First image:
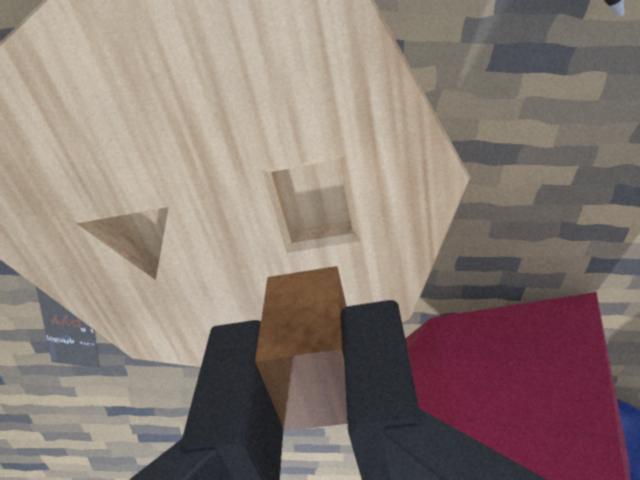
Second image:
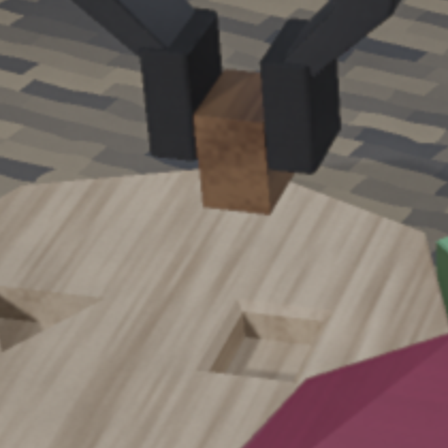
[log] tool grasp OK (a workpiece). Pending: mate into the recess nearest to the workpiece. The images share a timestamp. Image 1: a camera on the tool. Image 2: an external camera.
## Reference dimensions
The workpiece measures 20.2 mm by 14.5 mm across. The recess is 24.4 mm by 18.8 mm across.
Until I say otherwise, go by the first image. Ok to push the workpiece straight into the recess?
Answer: Yes. It's lined up and straight, so slide it straight in.
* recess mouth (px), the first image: (313, 207)
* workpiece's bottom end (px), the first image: (312, 307)
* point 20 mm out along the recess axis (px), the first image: (312, 249)
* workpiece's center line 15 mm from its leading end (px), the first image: (311, 362)
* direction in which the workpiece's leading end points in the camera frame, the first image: [0.00, -0.57, 0.82]
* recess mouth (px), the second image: (266, 339)
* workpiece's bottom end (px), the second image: (251, 187)
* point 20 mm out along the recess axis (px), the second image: (259, 263)
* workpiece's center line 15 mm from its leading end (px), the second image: (246, 124)
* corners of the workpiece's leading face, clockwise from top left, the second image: (233, 159), (299, 166), (270, 215), (202, 207)
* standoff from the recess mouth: 39.8 mm
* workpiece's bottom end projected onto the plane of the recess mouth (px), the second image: (264, 342)
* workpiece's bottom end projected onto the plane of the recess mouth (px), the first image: (314, 210)
